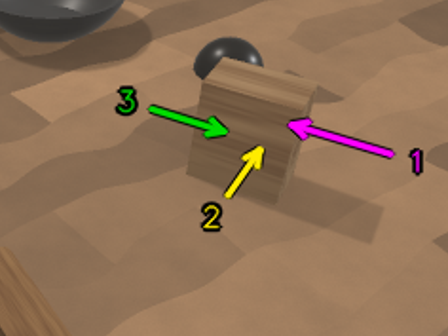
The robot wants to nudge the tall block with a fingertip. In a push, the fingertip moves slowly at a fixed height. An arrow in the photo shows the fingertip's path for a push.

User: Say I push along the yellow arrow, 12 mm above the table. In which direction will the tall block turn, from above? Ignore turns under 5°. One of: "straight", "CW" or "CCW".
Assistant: CCW
